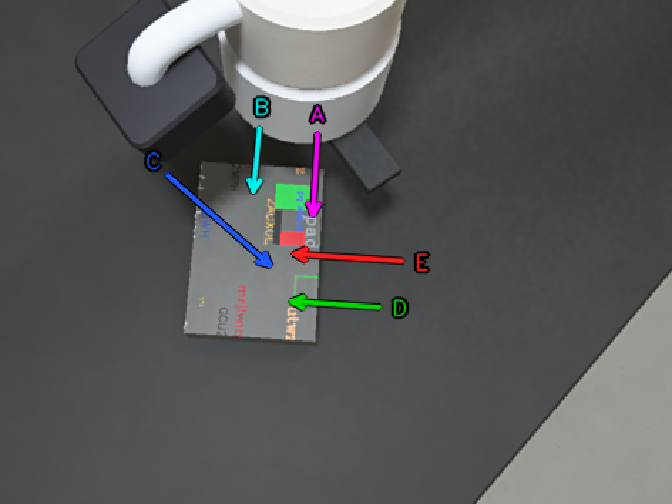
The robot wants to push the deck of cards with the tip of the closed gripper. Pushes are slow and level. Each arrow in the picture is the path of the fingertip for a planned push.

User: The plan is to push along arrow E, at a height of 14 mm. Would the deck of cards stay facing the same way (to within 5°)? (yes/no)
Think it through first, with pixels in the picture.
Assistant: The push goes from (402, 260) to (294, 253).
In the picture, it goes mostly left.
The center of mass is at (256, 253).
The push's line passes through the center of mass.
Pushing left, through the center of mass, slides it with almost no turn.
Answer: yes
